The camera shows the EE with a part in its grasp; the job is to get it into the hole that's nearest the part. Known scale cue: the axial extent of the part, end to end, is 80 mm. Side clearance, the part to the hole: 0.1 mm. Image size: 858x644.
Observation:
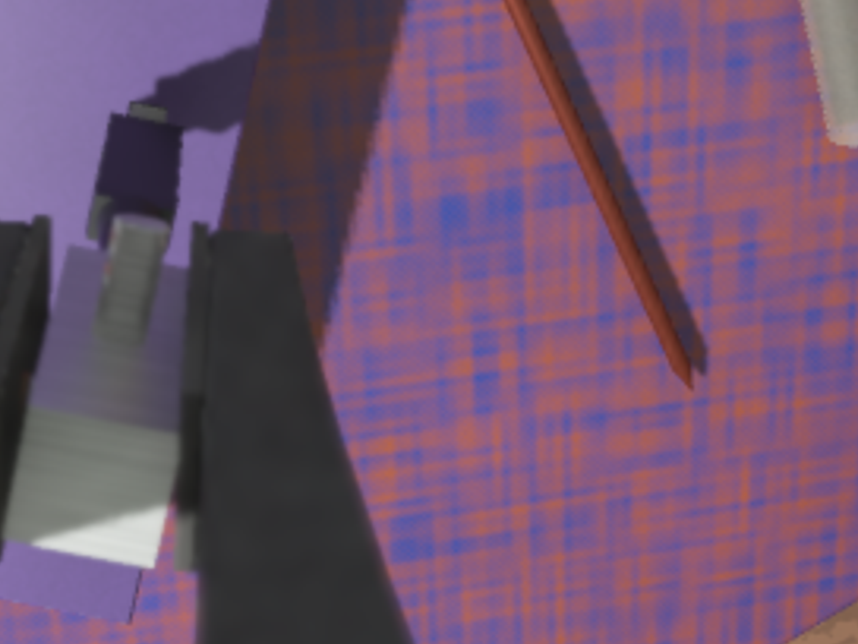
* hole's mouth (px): [144, 122]
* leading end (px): [145, 122]
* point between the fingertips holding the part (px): [120, 290]
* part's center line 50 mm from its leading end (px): [119, 302]
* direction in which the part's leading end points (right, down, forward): [0.01, -0.28, 0.96]
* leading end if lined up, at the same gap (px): [144, 122]
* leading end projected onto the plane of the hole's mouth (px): [145, 122]
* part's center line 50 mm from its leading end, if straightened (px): [116, 301]
